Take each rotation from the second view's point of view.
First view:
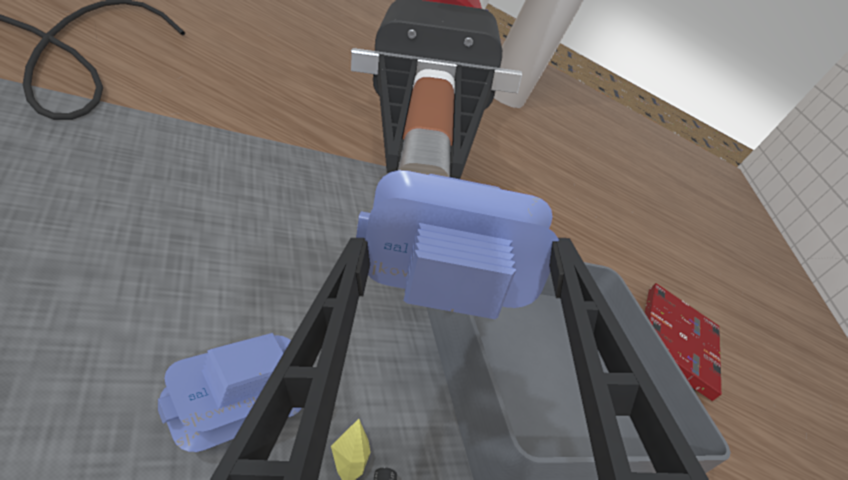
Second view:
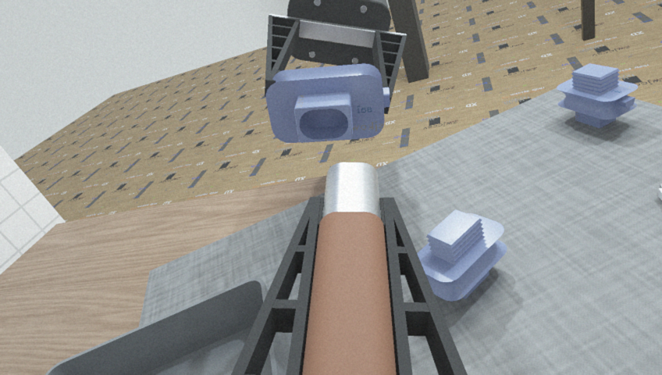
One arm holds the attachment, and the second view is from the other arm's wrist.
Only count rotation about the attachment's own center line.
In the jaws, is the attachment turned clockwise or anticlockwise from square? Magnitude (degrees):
13° anticlockwise
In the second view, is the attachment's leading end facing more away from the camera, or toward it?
Toward
